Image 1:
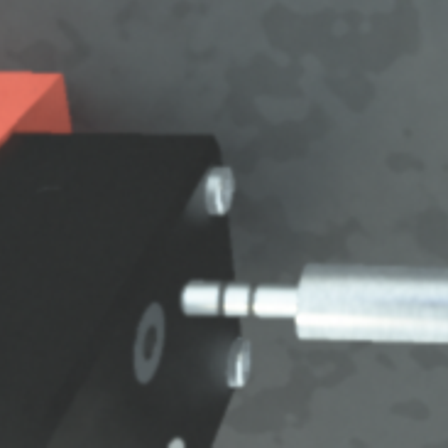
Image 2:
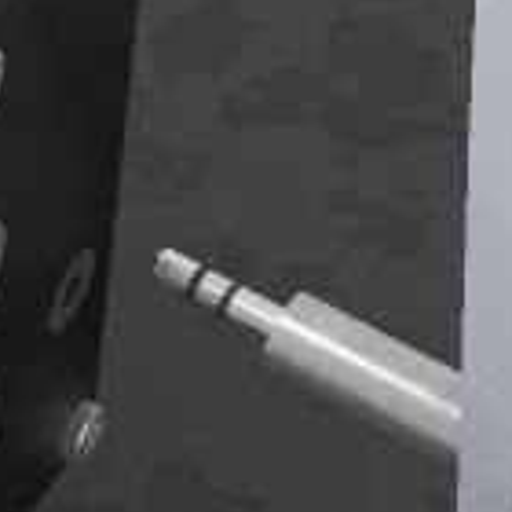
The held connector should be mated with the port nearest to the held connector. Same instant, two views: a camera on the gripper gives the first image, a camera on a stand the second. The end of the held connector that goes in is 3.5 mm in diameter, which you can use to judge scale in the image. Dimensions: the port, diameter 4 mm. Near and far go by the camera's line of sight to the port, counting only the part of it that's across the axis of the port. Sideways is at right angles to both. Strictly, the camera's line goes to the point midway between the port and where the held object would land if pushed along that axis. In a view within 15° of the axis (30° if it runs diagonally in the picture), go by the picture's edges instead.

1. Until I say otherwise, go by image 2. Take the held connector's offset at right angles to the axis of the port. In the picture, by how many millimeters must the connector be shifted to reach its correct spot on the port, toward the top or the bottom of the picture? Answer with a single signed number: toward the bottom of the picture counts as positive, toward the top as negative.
+5.6 mm
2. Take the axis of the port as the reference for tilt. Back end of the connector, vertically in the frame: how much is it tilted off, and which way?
3.4°, down
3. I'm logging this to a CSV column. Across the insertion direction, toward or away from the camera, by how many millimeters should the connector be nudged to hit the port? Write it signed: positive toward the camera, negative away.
4.1
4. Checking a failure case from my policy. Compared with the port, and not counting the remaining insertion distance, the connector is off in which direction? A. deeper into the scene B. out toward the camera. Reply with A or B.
A
